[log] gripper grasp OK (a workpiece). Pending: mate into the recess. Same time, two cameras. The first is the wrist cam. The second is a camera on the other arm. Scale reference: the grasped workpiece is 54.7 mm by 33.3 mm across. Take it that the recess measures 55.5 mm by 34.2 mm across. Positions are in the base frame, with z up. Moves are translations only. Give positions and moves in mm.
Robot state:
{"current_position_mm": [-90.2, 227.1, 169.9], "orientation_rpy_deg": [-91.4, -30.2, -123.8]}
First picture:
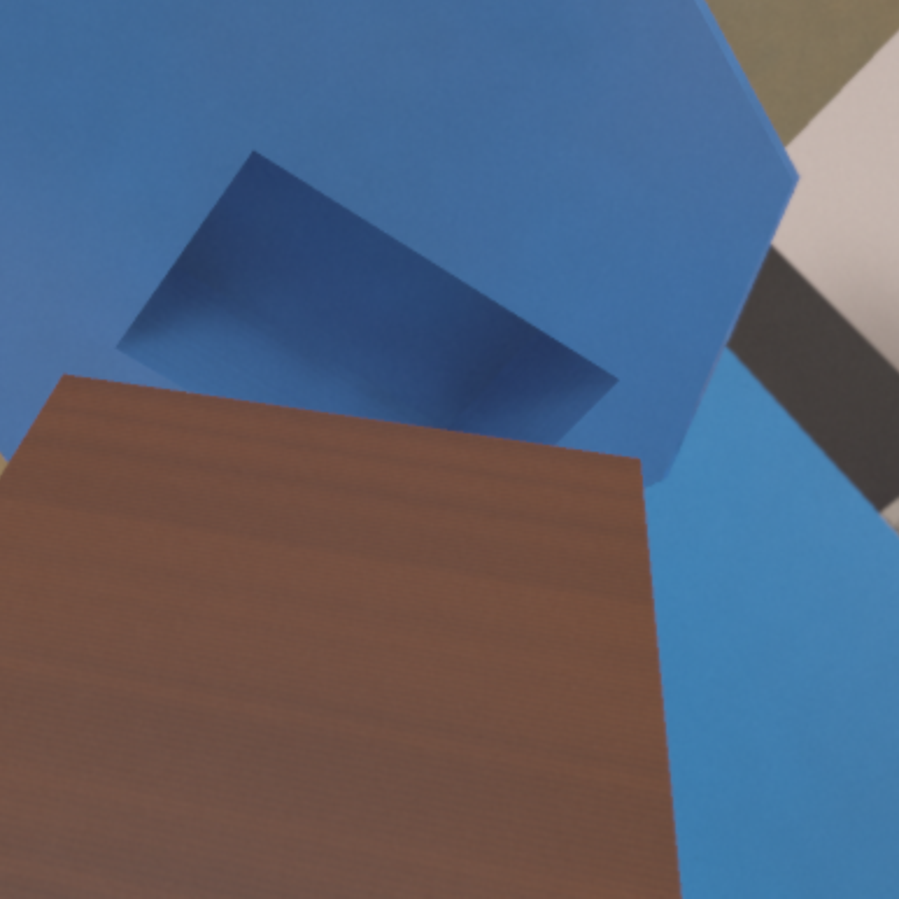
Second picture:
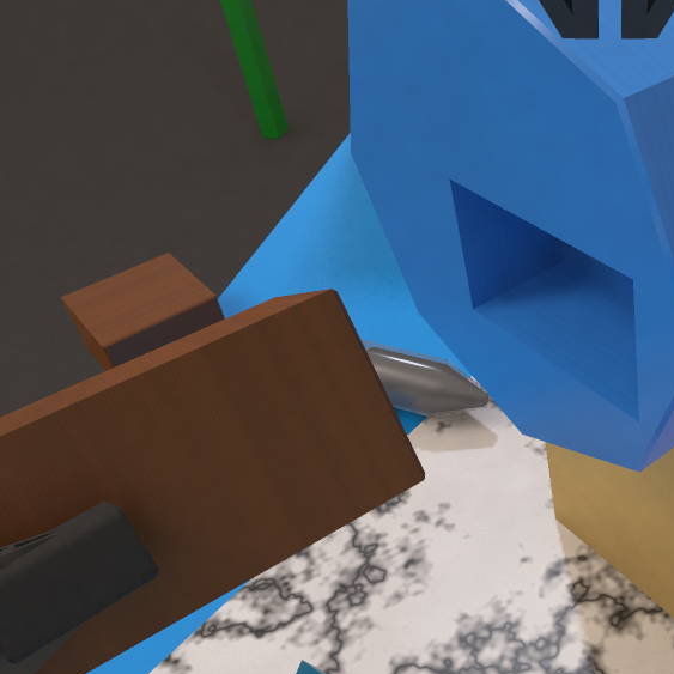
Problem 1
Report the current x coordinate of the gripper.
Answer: -90.2 mm
